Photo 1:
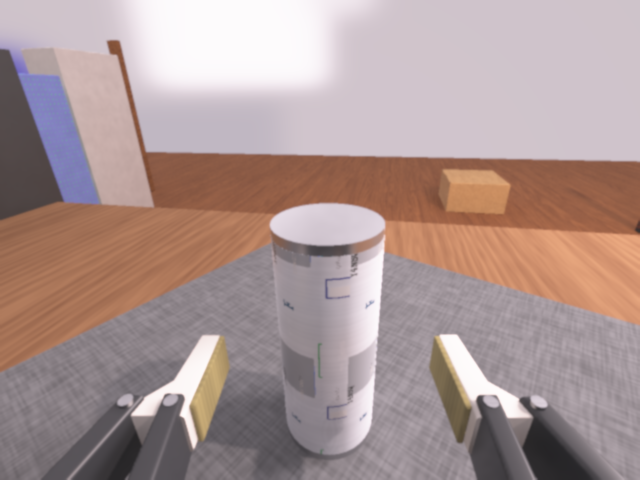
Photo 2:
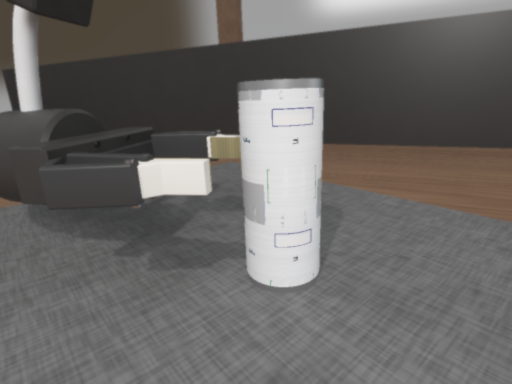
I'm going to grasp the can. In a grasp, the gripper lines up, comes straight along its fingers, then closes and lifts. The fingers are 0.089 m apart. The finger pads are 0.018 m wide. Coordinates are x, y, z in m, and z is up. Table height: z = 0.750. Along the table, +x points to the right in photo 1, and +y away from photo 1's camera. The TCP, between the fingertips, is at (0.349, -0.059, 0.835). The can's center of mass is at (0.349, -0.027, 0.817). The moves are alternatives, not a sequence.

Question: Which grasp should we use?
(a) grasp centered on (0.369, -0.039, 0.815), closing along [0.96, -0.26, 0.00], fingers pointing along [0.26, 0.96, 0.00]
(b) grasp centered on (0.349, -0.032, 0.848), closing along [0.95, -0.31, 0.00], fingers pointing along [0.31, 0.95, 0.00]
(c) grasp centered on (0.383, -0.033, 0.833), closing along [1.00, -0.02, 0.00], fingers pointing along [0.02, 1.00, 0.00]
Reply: (b)
